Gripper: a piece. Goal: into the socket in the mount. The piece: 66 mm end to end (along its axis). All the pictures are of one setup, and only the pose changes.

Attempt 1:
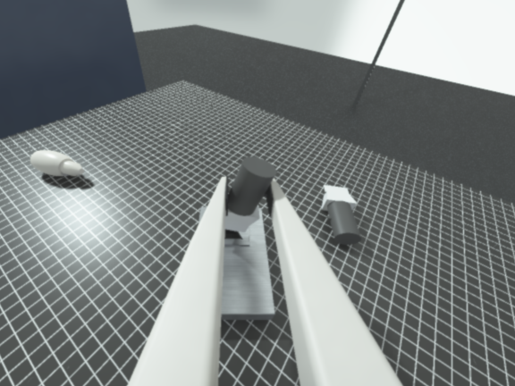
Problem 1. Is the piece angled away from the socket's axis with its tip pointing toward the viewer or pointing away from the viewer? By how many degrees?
toward, 2°
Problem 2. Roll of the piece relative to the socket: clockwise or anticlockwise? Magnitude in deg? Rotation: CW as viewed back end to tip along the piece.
clockwise, 1°
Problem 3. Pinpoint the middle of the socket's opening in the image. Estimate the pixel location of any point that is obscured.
[226, 233]
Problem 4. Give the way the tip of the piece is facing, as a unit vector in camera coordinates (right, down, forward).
[-0.30, 0.70, 0.64]

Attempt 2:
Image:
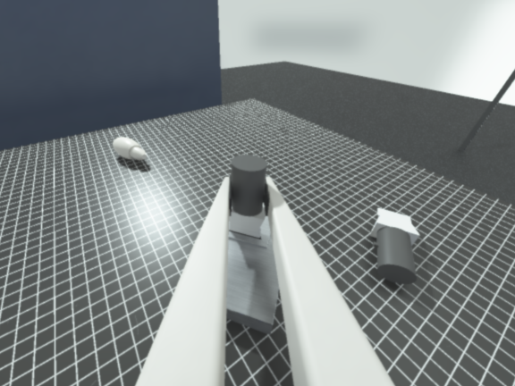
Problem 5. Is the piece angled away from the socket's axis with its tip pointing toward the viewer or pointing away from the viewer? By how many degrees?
0°
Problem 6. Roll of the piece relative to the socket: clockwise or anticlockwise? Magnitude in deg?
0°
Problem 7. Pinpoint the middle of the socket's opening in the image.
[246, 230]
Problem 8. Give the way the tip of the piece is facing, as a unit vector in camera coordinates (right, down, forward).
[0.00, 0.79, 0.61]
